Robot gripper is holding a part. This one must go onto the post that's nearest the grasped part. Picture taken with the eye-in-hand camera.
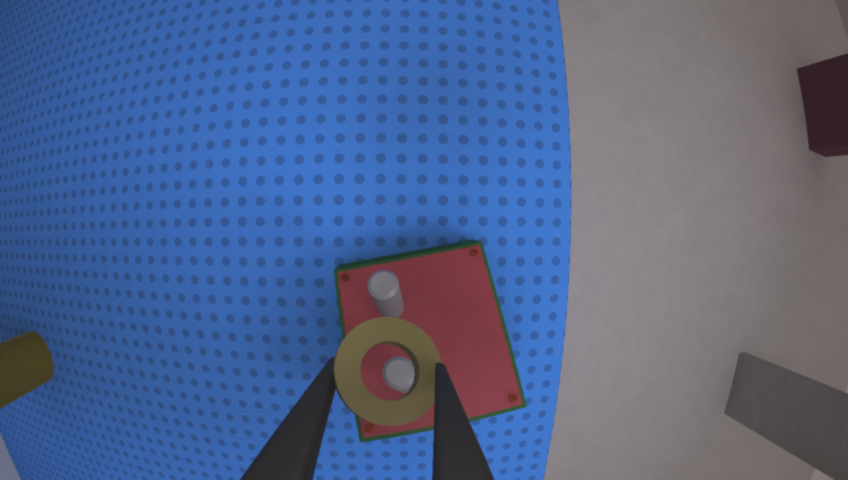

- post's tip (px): (398, 372)
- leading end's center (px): (386, 372)
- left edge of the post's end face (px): (385, 372)
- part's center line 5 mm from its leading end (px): (389, 371)
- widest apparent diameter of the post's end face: 26 px
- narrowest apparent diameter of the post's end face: 26 px
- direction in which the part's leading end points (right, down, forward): [-0.34, 0.42, 0.84]

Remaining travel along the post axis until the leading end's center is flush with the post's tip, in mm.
Can't tell exactly from nearly end-on: probably 23 to 44 mm. A side view would help.
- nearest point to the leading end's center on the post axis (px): (392, 365)
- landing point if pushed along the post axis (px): (393, 378)

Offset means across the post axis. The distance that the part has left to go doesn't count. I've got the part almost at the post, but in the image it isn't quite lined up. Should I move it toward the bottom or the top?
top

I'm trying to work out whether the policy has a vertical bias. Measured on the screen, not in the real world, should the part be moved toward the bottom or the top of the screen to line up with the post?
Top

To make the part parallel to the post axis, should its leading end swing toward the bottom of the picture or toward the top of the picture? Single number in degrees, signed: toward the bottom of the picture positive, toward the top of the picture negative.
-0.6
